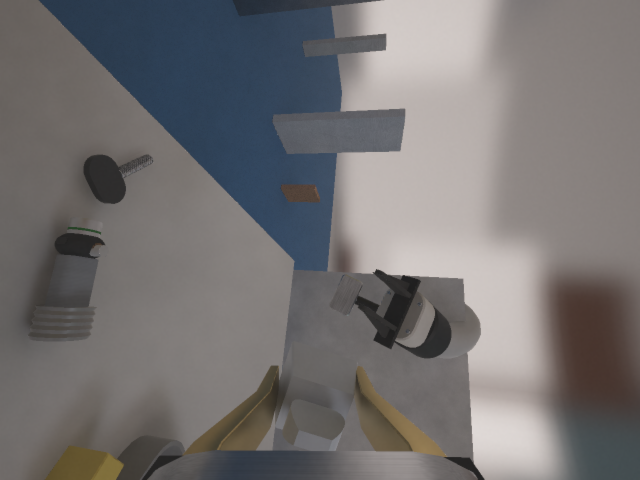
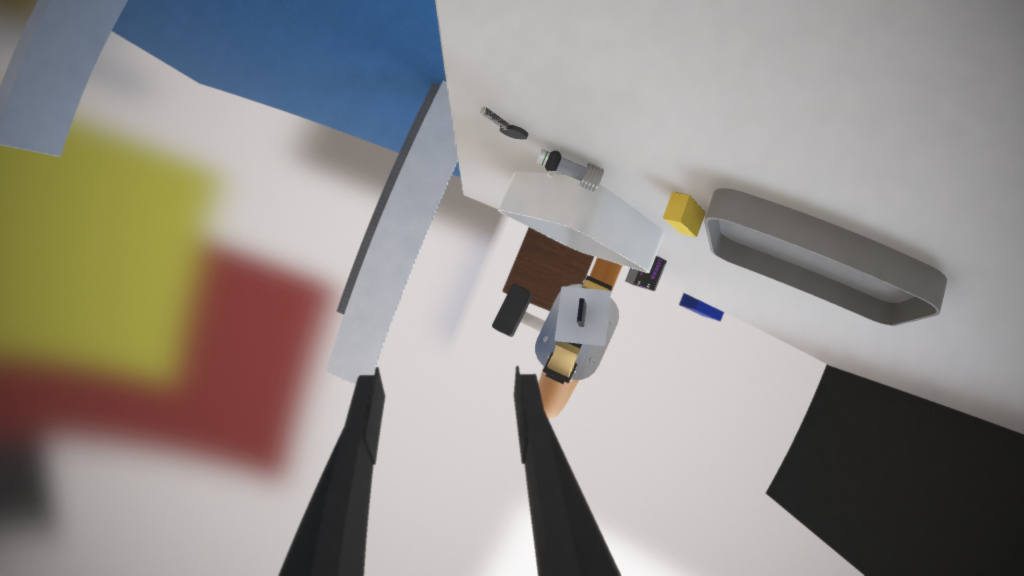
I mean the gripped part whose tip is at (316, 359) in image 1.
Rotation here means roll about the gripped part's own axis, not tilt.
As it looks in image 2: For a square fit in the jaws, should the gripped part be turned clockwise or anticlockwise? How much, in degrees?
17.7° clockwise
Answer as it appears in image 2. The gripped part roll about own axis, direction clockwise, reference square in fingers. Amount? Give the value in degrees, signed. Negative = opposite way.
-17.7
